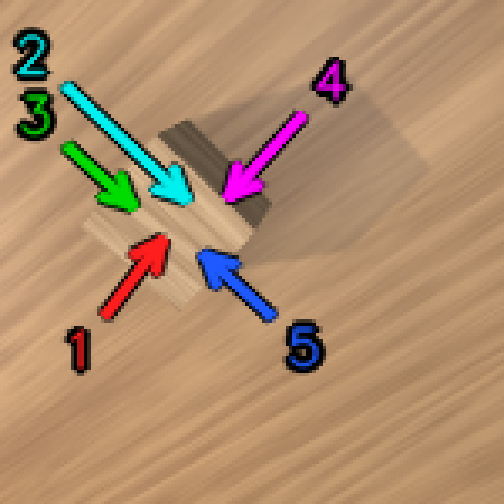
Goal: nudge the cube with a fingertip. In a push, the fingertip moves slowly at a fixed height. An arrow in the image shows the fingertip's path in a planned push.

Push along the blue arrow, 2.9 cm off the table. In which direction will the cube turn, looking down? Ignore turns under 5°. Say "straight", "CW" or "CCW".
straight
